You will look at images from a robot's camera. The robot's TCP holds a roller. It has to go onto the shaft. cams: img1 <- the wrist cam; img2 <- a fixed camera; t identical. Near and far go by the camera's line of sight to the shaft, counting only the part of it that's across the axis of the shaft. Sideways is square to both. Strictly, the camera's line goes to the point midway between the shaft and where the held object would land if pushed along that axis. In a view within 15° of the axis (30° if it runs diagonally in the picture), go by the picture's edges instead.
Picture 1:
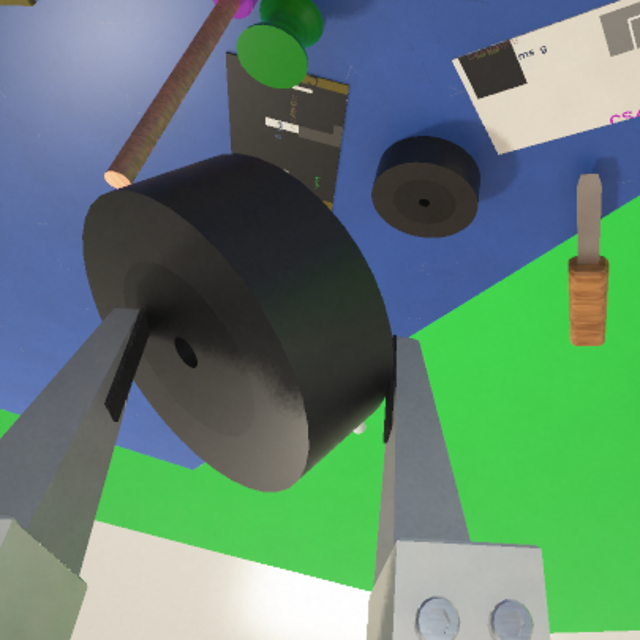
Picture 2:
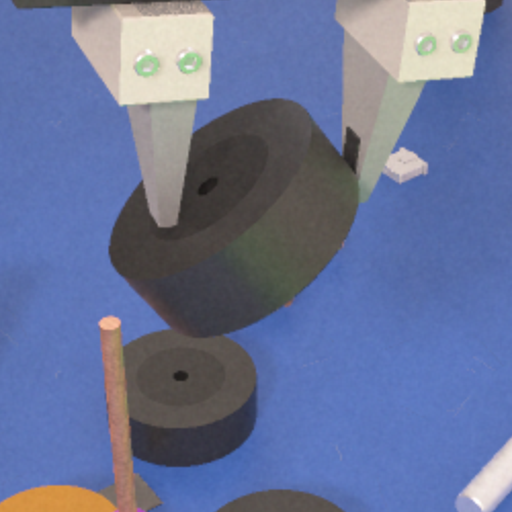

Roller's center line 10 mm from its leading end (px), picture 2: (233, 215)
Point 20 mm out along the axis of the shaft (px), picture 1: (62, 268)
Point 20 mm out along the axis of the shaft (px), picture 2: (102, 248)
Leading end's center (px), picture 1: (280, 297)
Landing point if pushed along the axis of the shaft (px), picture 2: (260, 299)
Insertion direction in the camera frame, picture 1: [0.12, -0.79, 0.60]
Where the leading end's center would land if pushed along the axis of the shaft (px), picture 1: (301, 235)
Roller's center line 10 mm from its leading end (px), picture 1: (233, 324)

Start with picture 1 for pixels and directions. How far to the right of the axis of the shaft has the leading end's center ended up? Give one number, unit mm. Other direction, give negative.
33

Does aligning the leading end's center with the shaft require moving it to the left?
Yes
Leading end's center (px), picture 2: (260, 247)
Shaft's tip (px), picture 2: (109, 323)
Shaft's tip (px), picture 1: (117, 180)

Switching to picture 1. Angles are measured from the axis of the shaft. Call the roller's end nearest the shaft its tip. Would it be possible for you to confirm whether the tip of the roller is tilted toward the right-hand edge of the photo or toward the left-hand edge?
It is tilted toward the right-hand edge.

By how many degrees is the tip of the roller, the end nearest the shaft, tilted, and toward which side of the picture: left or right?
35° to the right
